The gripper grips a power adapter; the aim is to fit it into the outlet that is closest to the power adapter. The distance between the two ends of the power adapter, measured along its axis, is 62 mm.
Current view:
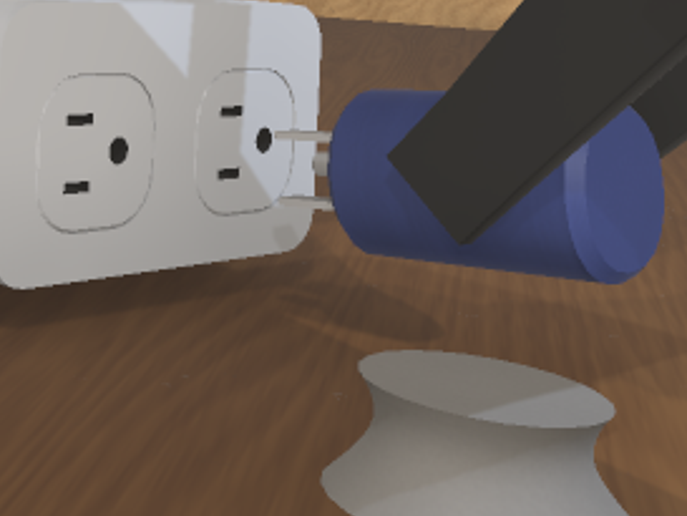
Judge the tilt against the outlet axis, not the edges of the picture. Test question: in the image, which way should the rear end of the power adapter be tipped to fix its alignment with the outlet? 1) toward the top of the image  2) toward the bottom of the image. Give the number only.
2

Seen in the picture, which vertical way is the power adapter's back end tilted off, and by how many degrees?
Up, 6°

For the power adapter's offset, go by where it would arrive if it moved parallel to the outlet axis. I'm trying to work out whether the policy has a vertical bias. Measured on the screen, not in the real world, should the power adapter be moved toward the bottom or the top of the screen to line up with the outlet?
Top

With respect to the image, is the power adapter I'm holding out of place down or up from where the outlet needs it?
down

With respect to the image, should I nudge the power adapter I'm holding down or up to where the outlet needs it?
up
